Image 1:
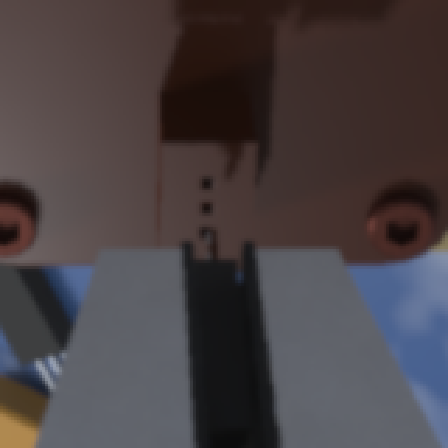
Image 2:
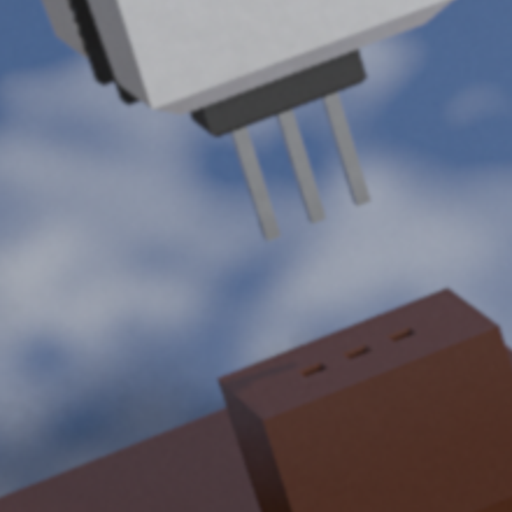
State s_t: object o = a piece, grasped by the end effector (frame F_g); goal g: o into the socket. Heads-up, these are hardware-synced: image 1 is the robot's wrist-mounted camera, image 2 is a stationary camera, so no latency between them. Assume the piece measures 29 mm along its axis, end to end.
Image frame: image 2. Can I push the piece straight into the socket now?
Yes. It's lined up and straight, so push it straight in.
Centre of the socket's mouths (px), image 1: (207, 208)
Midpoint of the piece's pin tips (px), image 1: (211, 256)
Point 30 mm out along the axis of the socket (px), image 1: (225, 421)
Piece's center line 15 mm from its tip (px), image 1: (218, 362)
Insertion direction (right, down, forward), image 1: [0.00, -0.52, 0.85]
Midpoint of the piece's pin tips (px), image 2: (317, 219)
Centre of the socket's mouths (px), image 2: (357, 352)
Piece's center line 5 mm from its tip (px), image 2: (290, 131)
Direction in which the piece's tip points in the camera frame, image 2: [0.23, 0.90, 0.37]
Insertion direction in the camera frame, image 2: [0.23, 0.90, 0.36]
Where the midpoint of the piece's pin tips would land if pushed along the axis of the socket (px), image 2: (358, 351)
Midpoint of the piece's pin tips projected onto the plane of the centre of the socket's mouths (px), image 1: (206, 209)
